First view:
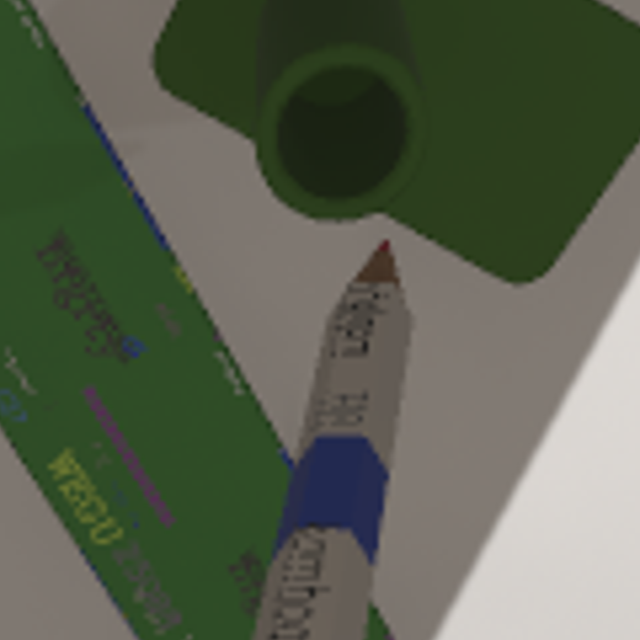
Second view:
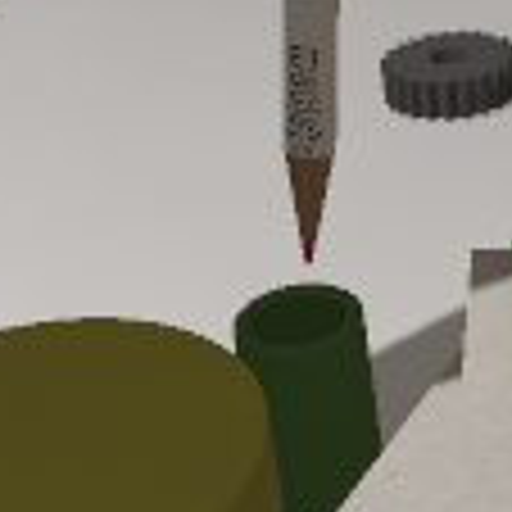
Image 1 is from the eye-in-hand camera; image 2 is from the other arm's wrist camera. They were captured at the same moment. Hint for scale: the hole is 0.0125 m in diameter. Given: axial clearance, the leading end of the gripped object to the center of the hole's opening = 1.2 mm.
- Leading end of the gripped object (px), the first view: [385, 243]
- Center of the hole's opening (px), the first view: [341, 136]
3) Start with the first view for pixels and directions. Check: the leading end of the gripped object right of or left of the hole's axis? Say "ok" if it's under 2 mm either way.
Right
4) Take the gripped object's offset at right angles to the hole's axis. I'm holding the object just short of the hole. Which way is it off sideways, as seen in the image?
Right.
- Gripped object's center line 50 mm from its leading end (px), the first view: [337, 490]
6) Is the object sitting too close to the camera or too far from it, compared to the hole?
Too far
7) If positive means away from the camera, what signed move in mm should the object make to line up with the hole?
-10.8 mm
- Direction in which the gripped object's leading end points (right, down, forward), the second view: [-0.05, 0.90, 0.43]
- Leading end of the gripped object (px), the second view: [308, 263]
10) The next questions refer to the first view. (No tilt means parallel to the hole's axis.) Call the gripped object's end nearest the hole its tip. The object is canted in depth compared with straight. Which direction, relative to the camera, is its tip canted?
Toward the camera
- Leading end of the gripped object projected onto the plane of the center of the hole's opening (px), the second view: [309, 271]
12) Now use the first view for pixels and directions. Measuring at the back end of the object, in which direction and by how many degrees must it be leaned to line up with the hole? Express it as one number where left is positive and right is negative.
-7°
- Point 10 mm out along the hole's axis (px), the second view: [286, 248]
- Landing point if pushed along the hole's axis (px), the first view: [384, 239]
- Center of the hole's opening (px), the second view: [297, 315]
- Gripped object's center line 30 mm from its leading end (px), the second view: [310, 56]
